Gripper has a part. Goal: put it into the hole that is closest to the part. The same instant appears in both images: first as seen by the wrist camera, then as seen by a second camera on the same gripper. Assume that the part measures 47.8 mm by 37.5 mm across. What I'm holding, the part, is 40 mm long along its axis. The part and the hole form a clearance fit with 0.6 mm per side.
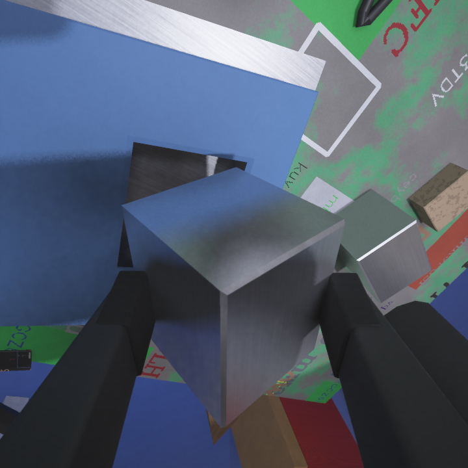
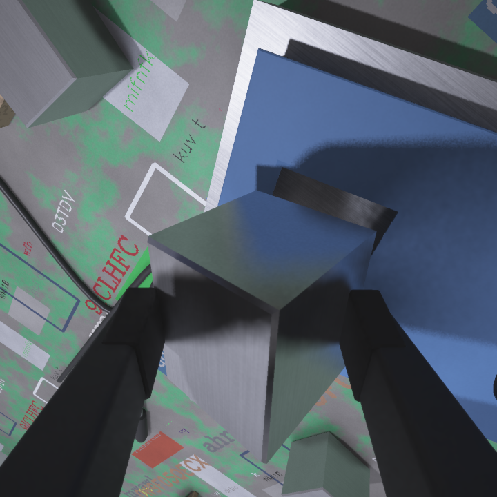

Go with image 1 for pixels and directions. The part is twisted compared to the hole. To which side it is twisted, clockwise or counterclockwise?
Counterclockwise
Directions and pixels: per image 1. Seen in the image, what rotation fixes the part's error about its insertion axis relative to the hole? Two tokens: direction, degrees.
clockwise 15.6
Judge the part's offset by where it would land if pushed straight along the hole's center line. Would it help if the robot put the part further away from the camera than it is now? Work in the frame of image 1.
No
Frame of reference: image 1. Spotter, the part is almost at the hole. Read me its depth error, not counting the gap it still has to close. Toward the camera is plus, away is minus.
-1.2 mm
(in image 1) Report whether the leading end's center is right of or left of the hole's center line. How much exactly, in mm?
Left, 0.6 mm
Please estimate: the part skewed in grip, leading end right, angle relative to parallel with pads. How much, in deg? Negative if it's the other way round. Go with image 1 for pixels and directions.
-41.1
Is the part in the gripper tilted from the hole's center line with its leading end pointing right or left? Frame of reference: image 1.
Left
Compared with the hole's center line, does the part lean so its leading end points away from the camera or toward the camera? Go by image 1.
Toward
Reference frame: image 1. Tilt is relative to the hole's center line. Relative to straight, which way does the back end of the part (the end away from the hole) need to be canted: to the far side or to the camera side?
Camera side
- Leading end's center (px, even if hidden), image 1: (188, 251)
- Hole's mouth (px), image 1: (180, 218)
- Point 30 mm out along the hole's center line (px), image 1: (195, 269)
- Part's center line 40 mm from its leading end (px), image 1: (281, 328)
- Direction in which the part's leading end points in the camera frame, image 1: [-0.65, -0.44, 0.62]
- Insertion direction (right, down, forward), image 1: [-0.27, -0.53, 0.80]
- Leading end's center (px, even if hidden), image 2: (303, 278)
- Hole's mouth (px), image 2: (310, 250)
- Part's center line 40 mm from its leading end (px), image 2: (206, 353)
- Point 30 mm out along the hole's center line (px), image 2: (295, 305)
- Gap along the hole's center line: 19.0 mm
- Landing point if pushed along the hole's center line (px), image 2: (311, 247)
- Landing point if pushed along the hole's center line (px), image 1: (179, 221)
